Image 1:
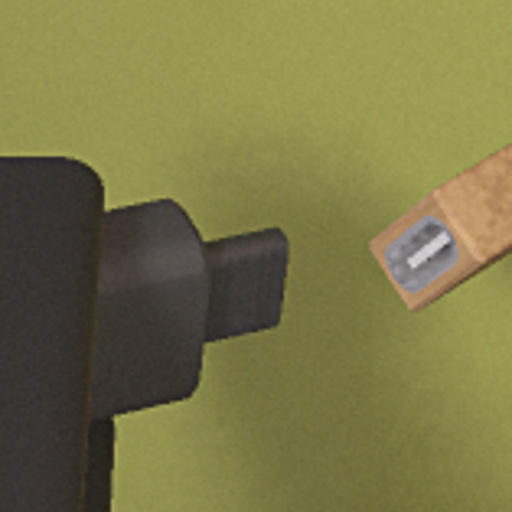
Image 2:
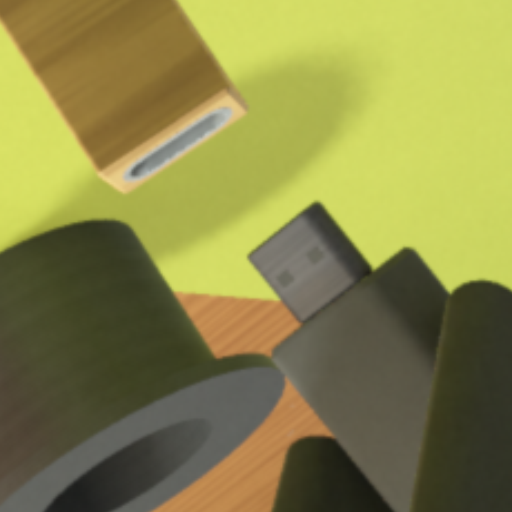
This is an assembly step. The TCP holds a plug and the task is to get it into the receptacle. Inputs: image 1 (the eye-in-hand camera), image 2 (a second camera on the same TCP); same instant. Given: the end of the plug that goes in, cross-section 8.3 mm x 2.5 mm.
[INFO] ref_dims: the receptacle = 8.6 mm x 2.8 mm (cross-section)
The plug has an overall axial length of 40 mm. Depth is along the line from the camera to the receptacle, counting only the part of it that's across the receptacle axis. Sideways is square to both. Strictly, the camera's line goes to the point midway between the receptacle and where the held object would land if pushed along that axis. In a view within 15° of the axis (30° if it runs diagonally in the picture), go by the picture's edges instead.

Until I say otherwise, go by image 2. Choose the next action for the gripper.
Swing the plug's rear end 5.1 deg to the left and 16.9 deg nearer to the camera, pivoting on its leading end. Twist it 33.7 deg clockwise, as seen from its rear end. Move the plug 3.0 mm to the left and 3.7 mm nearer to the camera. Then push it straight in.
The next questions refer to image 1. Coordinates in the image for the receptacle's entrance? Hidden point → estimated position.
[421, 254]
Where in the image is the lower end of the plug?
[278, 276]
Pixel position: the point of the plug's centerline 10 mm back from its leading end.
[143, 306]
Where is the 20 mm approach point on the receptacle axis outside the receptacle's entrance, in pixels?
[197, 392]
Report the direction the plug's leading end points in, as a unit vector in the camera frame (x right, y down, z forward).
[0.91, -0.15, 0.38]
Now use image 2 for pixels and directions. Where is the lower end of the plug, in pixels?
[281, 227]
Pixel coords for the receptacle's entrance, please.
[177, 144]
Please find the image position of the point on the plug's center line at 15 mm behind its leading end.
[402, 377]
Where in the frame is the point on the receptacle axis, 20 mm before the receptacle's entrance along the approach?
[317, 354]
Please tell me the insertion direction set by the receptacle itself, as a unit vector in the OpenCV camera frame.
[-0.58, -0.78, 0.22]
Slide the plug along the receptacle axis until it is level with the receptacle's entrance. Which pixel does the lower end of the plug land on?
[221, 138]
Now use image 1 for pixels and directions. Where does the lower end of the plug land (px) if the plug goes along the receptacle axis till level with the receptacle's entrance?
[374, 219]
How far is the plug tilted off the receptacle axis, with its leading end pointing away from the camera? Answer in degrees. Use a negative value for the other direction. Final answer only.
-4.8
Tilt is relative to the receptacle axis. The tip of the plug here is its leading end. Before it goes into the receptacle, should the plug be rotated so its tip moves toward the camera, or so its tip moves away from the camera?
It should be rotated so its tip moves away from the camera.
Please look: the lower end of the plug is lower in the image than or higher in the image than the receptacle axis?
Higher
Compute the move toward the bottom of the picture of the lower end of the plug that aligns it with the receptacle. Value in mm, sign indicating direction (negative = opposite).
3.7
